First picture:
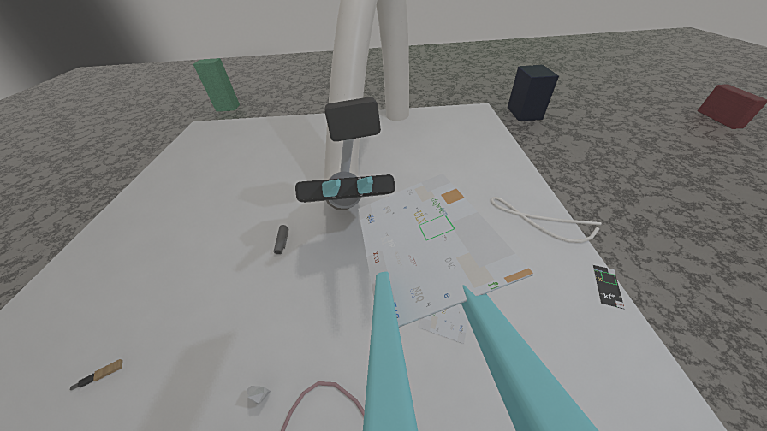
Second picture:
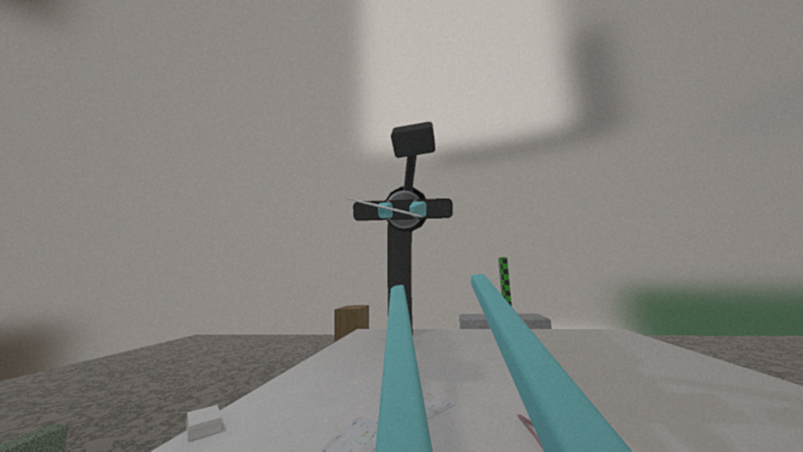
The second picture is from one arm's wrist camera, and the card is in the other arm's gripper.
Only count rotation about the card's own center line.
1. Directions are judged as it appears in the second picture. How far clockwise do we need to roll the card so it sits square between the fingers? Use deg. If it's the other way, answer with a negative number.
-15
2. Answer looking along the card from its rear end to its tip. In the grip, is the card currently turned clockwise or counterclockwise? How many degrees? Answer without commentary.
counterclockwise, 15 degrees
